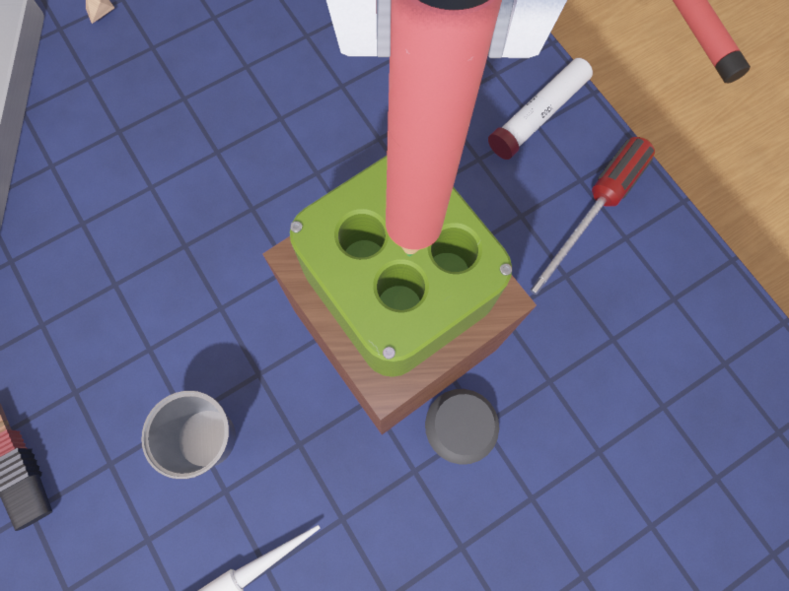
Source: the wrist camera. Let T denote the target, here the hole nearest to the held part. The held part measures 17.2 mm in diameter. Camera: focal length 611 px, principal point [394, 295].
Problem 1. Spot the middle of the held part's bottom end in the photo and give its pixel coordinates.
[409, 254]
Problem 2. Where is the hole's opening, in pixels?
[401, 285]
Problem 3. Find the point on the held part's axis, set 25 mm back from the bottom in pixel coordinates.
[413, 226]
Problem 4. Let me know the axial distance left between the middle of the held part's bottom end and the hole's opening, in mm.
17.2
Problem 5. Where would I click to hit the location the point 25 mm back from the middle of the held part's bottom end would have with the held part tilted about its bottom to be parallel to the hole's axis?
[412, 226]
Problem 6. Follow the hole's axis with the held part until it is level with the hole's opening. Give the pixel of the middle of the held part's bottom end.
[407, 270]
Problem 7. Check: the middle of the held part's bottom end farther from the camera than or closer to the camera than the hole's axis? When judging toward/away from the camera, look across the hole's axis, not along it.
Farther
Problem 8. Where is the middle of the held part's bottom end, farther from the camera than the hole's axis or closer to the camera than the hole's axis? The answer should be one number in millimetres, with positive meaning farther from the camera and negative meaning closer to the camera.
6.4
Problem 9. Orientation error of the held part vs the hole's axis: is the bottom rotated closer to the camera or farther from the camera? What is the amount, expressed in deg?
1 degree farther
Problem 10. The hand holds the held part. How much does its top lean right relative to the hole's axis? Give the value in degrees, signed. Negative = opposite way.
1
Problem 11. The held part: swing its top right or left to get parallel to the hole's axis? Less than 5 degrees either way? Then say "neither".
neither
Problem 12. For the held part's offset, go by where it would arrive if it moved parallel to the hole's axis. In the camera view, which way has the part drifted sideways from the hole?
To the right
